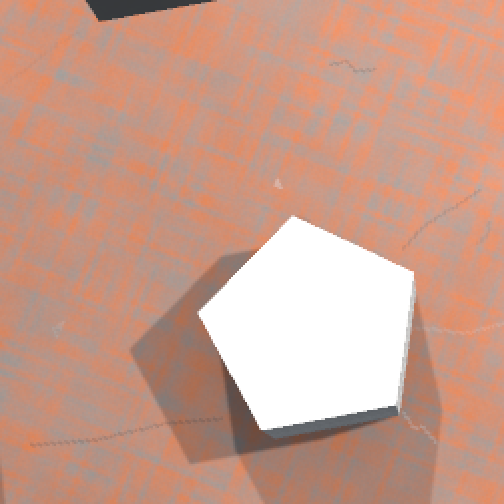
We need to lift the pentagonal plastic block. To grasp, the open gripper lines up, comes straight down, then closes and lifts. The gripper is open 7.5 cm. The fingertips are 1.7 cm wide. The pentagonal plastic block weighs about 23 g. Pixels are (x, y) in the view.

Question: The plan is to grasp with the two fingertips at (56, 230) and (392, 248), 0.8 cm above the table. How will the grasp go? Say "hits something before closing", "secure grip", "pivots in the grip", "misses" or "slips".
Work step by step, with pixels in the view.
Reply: Way in: a finger hits the pentagonal plastic block at (389, 261).
Answer: hits something before closing
